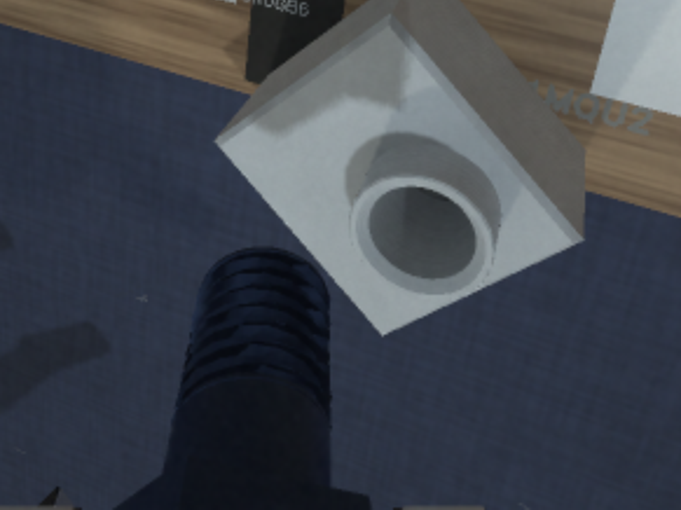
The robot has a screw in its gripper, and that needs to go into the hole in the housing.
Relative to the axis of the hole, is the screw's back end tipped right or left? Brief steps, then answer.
Tip at [264, 296]
20 mm back along its center line: [252, 417]
If it were straight, that would be at [203, 410]
The difference has a component of 48.5 px right
At about 8.06 px/mm, that's 48.5 / 8.06 = 6.0 mm
Its back end leans asin(6.0 / 20) = 17° that way, so its tip points left
Final answer: right

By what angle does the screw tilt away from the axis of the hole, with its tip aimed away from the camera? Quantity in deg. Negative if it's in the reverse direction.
6

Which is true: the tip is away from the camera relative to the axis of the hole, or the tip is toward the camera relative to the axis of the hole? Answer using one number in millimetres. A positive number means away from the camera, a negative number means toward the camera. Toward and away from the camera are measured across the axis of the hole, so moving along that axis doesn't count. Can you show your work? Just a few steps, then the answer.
Tip at [264, 296], hole at [419, 240]
Gap along the axis ≈ 35.0 mm
Pushed straight in, it lands at [335, 165]
Its miss has a component of 31.4 px toward the camera
Scale that way ≈ 4.24 px/mm
Offset = 31.4 / 4.24 = 7.4 mm
Final answer: -7.4

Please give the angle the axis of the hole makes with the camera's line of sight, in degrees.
40 deg

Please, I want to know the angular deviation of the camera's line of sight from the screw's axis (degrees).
43 deg
